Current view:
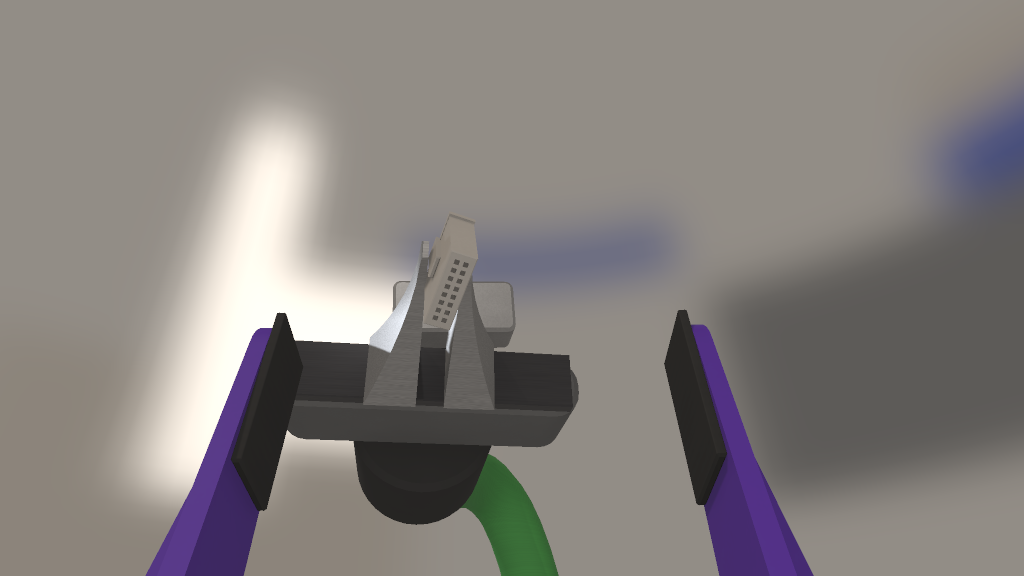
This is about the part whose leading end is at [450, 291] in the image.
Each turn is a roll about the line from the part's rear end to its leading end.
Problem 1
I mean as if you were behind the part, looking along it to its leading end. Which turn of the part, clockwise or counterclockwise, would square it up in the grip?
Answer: Clockwise

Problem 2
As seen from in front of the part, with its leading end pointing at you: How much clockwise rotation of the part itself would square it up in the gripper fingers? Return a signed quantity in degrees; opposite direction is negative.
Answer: -14
